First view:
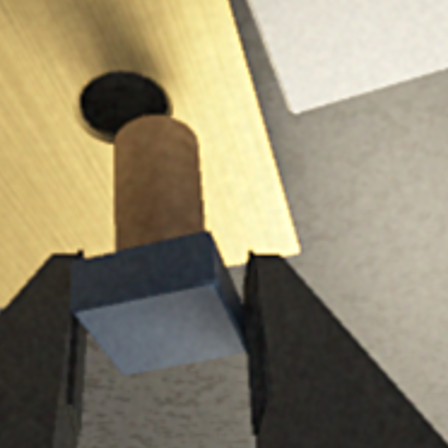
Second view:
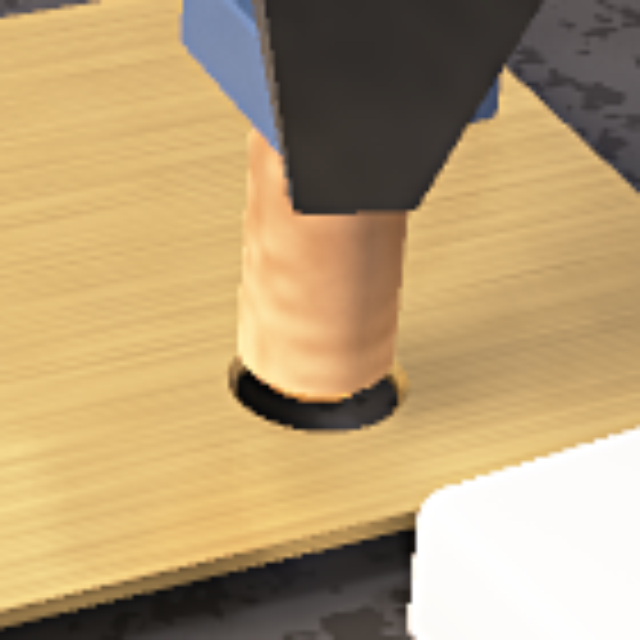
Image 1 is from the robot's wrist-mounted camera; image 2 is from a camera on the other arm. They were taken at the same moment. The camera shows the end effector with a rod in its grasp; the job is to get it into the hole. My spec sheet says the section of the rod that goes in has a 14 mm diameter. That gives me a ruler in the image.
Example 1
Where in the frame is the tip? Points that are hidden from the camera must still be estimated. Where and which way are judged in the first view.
(156, 138)
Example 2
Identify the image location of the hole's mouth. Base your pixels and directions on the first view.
(123, 110)
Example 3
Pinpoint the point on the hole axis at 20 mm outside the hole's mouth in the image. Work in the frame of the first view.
(119, 202)
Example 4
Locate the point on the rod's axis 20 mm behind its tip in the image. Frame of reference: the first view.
(160, 234)
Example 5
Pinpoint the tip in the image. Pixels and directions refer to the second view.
(314, 368)
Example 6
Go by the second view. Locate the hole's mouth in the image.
(318, 381)
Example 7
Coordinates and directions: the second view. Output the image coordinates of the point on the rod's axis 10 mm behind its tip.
(322, 273)
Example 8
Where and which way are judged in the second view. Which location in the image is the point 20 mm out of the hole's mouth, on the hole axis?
(332, 188)
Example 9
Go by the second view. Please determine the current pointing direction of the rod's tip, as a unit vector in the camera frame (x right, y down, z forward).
[-0.08, 0.72, 0.68]
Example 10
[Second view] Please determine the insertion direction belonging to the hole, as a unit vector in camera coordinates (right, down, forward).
[-0.08, 0.75, 0.66]
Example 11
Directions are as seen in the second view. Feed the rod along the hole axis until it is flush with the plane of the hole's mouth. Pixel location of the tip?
(311, 415)
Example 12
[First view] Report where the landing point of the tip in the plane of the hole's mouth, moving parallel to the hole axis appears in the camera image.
(156, 117)
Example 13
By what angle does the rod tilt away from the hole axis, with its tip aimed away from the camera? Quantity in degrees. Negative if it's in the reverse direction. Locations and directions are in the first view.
0.1
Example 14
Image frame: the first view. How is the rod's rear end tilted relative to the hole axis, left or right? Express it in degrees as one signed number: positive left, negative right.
-2.1
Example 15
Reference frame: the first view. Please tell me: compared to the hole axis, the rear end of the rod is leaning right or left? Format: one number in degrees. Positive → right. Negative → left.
2.1
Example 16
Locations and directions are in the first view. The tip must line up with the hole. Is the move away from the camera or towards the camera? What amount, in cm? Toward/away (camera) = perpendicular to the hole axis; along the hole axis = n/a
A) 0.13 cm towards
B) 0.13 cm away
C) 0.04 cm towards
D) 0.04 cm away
A
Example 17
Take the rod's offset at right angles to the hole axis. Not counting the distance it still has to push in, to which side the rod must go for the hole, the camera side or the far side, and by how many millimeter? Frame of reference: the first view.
To the camera side, 1.3 mm.
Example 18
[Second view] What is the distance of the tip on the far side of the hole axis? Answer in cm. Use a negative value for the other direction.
-0.57
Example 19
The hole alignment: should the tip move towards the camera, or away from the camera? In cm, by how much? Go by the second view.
0.57 cm away
